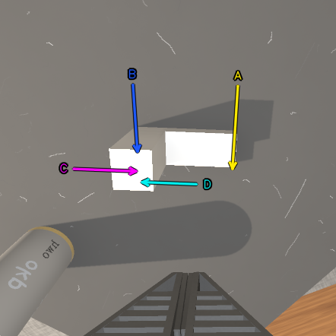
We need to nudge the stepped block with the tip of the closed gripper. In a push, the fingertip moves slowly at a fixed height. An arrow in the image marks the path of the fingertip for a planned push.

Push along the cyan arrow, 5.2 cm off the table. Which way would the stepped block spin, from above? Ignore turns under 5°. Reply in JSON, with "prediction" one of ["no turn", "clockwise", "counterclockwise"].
{"prediction": "clockwise"}
